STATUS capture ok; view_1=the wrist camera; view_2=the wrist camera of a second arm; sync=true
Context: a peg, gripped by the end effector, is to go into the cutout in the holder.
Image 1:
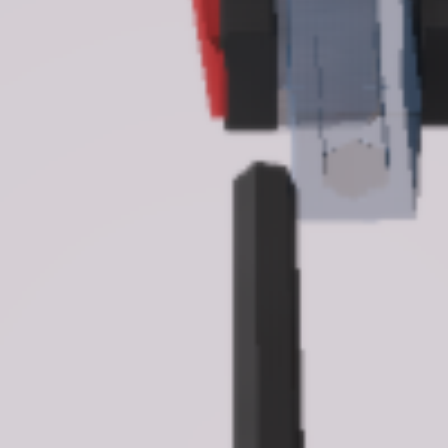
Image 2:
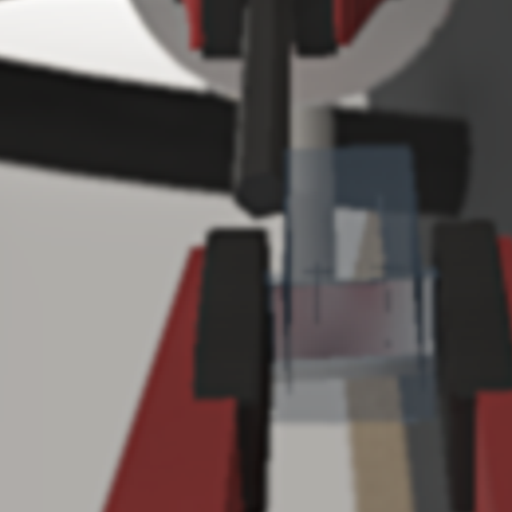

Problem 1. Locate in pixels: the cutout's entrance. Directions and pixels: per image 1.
(356, 170)

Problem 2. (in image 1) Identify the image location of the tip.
(265, 184)

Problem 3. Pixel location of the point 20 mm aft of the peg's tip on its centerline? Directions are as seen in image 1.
(266, 304)

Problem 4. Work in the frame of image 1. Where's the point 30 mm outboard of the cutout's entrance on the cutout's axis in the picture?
(371, 350)

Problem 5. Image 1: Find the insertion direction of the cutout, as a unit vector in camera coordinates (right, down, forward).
[-0.01, -0.73, 0.68]

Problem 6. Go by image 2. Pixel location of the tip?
(262, 196)

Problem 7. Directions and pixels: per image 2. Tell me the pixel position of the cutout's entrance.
(349, 203)

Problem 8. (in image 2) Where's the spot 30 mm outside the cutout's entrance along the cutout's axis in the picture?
(346, 90)

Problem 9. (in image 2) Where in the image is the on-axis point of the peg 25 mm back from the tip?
(265, 98)

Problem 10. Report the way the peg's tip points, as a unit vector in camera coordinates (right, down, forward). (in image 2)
[0.01, 0.54, -0.84]

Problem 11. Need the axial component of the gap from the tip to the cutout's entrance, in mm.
2

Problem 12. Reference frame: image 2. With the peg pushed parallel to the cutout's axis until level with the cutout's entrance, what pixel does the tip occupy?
(261, 204)

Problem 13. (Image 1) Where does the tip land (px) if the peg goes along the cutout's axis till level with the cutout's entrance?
(265, 174)

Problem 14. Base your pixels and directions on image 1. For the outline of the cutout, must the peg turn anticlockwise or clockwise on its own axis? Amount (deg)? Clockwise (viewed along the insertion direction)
17 deg clockwise

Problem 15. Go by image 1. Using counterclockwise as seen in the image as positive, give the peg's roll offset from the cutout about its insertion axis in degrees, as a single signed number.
17
